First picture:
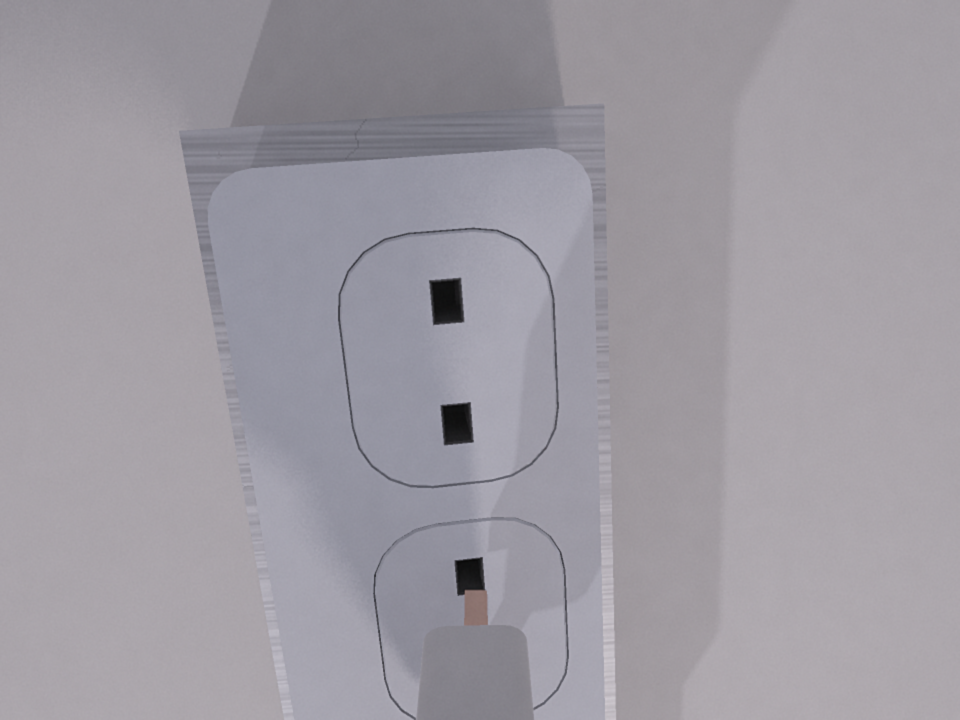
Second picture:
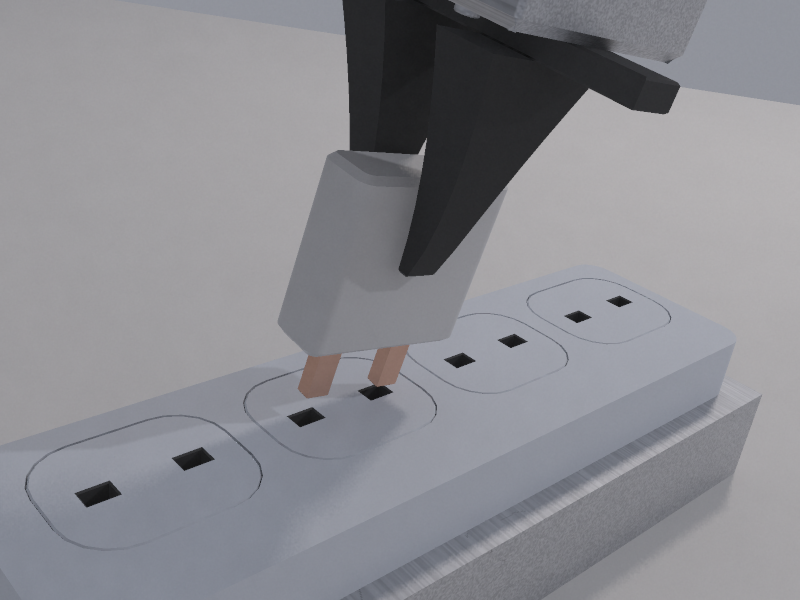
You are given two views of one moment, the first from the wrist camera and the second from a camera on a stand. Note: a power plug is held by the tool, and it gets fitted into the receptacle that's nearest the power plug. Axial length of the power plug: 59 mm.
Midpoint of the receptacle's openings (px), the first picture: [474, 626]
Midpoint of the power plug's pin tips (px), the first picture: [477, 646]
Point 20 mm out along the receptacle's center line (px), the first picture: [485, 703]
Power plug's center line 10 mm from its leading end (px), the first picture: [477, 692]
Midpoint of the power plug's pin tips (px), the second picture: [347, 387]
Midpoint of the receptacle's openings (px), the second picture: [341, 403]
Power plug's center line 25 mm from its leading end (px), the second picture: [377, 300]
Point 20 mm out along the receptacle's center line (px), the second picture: [350, 333]
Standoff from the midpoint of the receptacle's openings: 4.1 mm
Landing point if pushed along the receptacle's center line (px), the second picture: [345, 401]
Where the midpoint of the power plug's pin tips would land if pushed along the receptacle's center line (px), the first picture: [475, 632]

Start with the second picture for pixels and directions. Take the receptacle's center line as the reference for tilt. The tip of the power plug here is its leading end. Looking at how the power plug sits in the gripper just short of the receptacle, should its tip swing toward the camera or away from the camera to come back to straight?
Its tip should swing 2° away from the camera.

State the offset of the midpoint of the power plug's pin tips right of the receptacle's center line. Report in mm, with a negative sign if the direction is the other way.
0.9

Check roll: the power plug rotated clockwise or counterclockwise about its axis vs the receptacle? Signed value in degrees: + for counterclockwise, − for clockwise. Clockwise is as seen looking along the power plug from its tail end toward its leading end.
-2
